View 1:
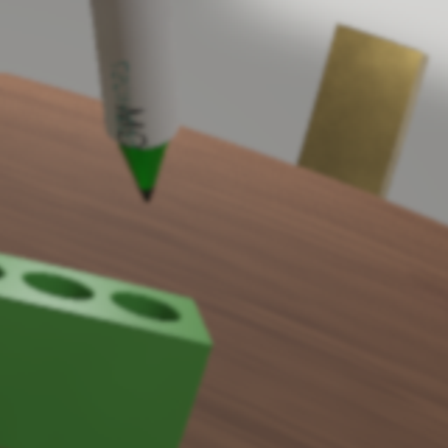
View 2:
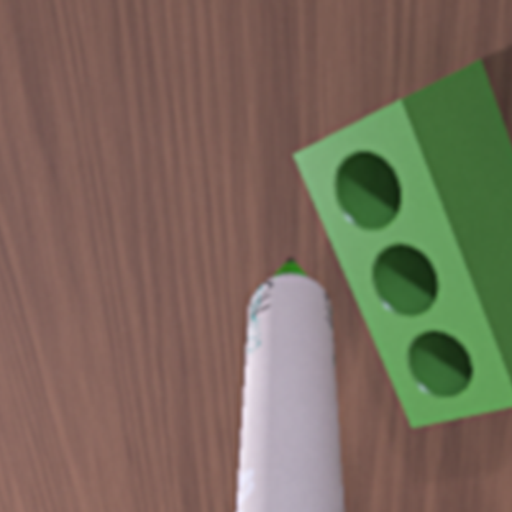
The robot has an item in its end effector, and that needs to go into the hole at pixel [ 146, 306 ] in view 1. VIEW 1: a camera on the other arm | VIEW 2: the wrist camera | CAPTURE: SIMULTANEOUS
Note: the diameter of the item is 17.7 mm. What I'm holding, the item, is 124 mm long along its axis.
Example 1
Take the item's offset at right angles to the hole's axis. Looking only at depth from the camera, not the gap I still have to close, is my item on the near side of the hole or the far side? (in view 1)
It's on the far side.

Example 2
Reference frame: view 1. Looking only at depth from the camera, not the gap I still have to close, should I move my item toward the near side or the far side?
Toward the near side.

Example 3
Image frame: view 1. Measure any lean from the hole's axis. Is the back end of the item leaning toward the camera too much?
Yes

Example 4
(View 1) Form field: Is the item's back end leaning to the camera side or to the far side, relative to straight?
The back end leans 32° to the camera side.

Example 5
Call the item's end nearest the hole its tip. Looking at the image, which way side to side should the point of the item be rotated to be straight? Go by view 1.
Left

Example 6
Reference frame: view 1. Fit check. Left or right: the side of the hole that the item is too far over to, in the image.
Left

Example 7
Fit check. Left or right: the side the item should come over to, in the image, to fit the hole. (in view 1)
Right
